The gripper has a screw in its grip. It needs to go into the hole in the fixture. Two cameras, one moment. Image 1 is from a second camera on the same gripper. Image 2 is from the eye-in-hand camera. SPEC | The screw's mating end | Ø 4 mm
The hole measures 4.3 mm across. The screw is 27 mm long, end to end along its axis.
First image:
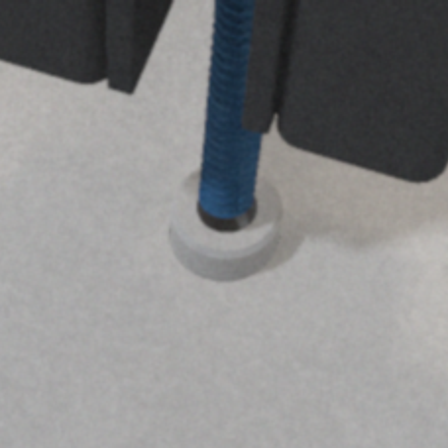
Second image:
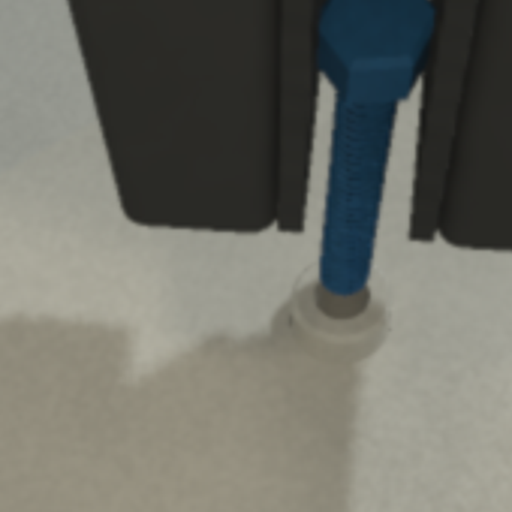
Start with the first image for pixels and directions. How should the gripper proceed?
Swing the screw's back end 7° nearer to the camera, pivoting on its bottom. Shift the screw 0.6 mm further from the camera. Then guide it straight in.
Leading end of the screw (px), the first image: (225, 197)
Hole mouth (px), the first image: (227, 206)
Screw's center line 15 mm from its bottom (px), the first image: (246, 14)
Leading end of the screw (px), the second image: (343, 273)
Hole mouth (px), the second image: (342, 295)
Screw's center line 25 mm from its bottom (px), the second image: (374, 40)
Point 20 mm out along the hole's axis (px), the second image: (360, 93)
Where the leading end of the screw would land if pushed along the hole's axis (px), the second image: (342, 288)
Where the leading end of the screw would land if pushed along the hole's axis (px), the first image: (224, 213)

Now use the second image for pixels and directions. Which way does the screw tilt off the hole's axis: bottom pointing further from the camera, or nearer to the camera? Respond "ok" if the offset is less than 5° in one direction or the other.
Further

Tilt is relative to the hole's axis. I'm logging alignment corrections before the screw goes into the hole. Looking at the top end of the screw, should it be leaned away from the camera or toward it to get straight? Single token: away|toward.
away
